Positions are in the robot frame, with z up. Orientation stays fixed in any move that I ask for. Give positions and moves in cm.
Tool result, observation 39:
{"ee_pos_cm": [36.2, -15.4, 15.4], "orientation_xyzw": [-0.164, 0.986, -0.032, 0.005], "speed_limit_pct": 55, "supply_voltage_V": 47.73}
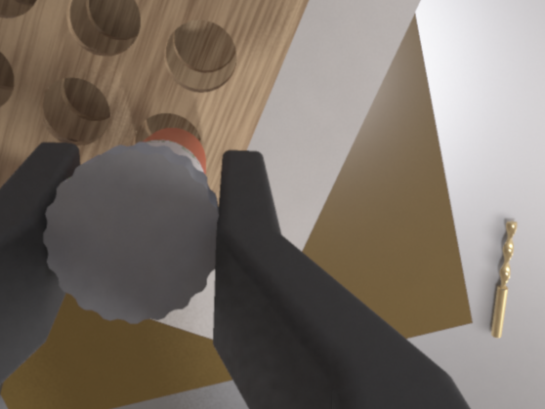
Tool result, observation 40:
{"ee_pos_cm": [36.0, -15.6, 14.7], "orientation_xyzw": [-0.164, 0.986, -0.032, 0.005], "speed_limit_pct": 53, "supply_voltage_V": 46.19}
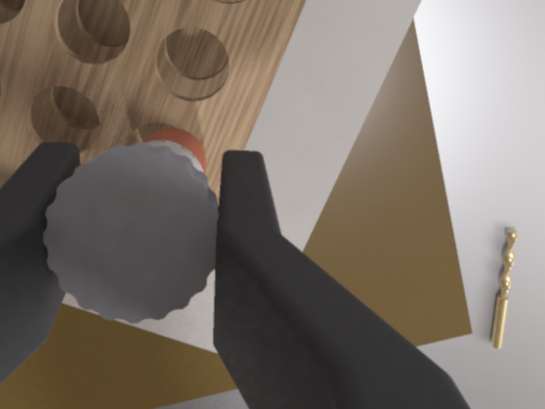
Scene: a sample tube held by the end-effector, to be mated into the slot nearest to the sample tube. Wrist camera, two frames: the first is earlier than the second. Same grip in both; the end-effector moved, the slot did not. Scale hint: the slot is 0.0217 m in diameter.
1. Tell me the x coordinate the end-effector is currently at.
36.0
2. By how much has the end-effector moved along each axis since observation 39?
[-0.2, -0.2, -0.7]
